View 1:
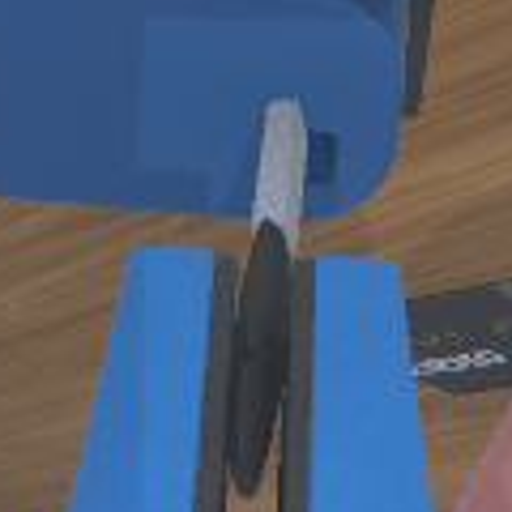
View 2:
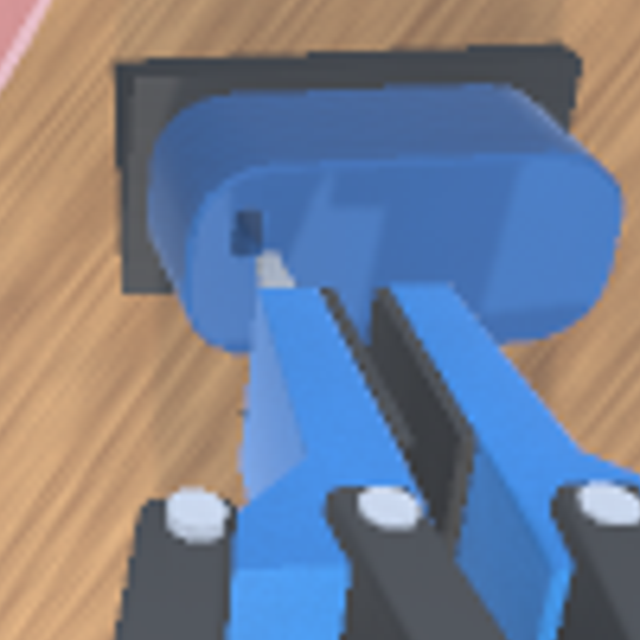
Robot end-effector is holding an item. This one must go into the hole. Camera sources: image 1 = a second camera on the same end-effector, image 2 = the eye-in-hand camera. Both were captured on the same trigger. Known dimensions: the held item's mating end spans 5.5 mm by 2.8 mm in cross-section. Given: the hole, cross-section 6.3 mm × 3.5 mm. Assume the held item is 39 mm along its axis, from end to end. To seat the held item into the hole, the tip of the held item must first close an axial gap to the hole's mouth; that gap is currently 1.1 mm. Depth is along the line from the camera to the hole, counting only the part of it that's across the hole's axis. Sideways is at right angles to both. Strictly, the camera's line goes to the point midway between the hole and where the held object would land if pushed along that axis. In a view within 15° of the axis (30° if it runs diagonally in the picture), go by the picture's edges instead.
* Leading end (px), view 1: [288, 123]
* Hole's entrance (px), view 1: [315, 159]
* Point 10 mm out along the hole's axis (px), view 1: [307, 235]
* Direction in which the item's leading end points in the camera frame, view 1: [0.11, -0.71, 0.69]
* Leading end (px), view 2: [268, 271]
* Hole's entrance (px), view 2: [247, 233]
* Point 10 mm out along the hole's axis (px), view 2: [272, 275]
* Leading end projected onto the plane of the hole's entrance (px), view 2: [265, 267]
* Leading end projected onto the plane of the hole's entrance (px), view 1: [289, 115]

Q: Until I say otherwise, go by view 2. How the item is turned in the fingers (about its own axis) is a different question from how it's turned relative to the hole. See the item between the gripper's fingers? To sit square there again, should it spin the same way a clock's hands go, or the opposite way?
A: It should spin the same way as a clock's hands, by 13.9°.

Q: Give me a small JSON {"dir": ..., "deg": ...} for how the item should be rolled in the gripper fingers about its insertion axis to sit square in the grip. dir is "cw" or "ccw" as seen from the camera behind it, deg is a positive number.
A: {"dir": "cw", "deg": 13.9}

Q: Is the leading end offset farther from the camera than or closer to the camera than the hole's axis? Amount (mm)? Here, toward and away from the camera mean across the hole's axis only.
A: 5.6 mm farther

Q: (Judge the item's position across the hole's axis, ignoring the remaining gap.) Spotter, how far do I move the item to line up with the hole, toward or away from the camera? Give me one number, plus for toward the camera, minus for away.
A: +5.6 mm

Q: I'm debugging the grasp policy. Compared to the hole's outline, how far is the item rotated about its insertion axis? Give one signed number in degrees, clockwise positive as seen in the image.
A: -13.8°

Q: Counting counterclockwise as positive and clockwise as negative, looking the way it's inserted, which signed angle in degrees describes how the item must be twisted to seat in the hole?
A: -13.8°

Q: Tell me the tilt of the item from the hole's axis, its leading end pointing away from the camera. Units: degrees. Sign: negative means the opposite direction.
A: 0.6
